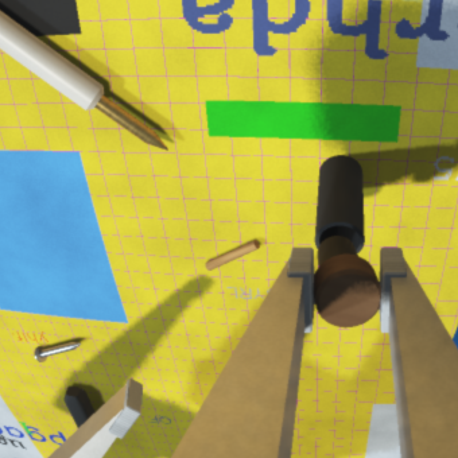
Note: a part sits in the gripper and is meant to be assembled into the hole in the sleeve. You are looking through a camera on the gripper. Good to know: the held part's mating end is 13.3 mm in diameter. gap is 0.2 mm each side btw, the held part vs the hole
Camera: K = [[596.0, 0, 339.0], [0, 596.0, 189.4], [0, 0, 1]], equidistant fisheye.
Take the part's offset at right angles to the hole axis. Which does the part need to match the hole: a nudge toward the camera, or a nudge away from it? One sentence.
It needs a nudge away from the camera.
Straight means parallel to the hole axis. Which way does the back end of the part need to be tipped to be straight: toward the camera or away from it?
The back end needs to be tipped away from the camera.
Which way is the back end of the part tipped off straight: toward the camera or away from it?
The back end is tipped toward the camera.
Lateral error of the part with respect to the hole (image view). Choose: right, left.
Left
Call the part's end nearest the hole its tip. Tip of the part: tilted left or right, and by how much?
Left by 8°
